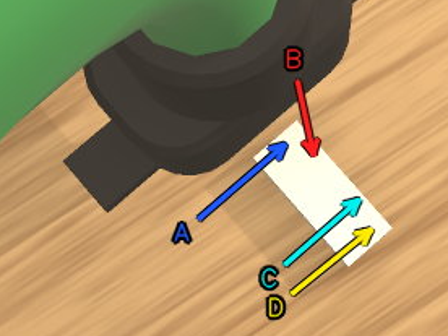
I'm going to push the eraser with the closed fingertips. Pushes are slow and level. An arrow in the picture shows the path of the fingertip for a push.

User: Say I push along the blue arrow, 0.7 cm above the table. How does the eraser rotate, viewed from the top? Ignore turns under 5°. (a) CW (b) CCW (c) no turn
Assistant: a
